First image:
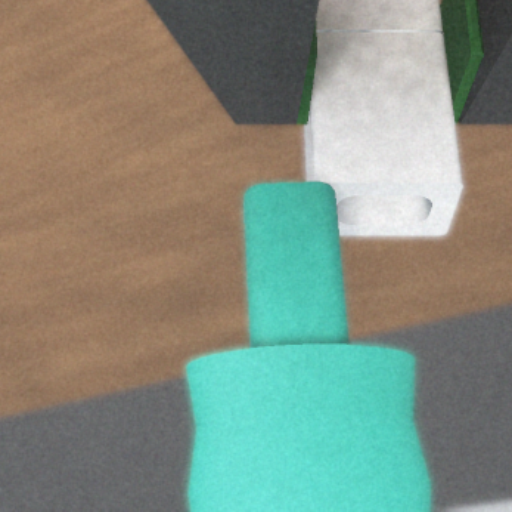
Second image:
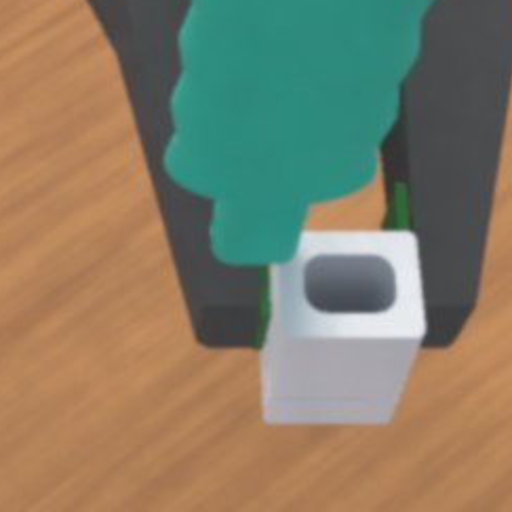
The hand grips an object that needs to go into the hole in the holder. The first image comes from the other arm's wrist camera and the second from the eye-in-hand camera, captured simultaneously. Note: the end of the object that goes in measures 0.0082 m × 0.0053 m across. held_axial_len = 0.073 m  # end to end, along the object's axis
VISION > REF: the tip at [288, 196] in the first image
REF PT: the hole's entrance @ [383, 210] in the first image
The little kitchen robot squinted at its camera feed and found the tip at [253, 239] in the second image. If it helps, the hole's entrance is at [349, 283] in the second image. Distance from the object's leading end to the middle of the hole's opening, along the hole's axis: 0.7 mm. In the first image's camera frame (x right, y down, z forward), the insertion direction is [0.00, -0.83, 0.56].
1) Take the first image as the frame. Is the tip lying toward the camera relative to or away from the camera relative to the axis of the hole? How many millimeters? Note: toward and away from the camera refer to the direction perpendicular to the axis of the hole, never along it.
Toward, 5.0 mm
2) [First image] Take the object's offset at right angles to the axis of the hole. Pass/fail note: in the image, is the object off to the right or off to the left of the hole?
Off to the left
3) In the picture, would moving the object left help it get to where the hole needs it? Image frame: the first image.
No
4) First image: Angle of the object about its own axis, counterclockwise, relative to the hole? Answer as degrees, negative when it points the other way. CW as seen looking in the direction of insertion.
0
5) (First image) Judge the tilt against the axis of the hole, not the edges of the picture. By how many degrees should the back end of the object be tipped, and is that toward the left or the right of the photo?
2°, toward the left.
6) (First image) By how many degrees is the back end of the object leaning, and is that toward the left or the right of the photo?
2°, toward the right.
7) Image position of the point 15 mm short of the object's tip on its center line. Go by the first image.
[300, 358]
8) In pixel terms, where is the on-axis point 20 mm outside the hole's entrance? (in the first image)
[401, 426]
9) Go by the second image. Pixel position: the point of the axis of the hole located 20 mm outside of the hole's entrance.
[376, 187]
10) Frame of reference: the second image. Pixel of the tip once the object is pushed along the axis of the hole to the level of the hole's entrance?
[253, 242]
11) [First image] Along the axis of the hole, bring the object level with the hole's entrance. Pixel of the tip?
[288, 189]
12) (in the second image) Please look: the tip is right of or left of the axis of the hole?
Left
